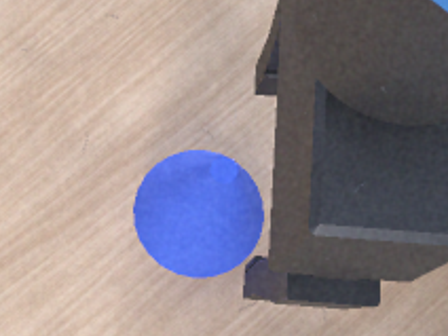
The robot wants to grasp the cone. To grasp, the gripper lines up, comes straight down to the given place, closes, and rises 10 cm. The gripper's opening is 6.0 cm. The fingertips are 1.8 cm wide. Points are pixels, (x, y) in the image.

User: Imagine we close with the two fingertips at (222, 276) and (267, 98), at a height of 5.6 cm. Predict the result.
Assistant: It's held firmly, and lifts cleanly.
